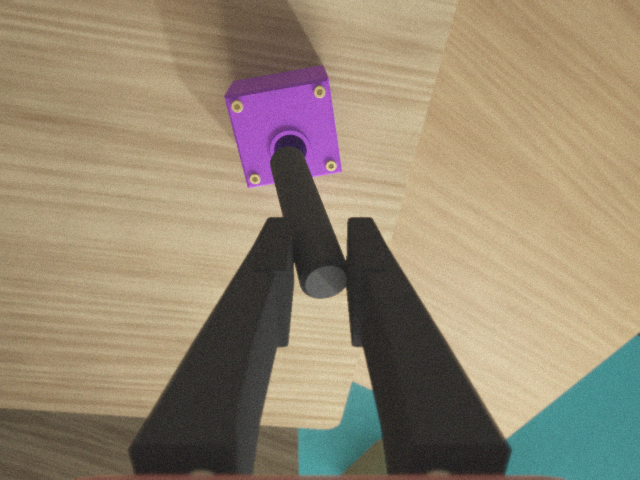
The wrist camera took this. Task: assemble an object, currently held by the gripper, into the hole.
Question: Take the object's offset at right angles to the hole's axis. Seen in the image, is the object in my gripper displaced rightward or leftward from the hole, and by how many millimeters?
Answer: Leftward, 1 mm

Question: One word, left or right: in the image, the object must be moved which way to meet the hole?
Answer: right

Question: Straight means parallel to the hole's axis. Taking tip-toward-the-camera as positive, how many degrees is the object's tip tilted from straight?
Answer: 6 degrees

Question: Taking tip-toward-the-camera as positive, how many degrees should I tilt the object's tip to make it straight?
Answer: -6 degrees

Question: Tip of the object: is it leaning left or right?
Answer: Left.

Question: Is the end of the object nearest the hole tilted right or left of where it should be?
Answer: left

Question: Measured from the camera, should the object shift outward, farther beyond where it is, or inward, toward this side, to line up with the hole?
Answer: Outward

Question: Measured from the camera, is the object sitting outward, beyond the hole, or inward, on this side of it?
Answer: Inward
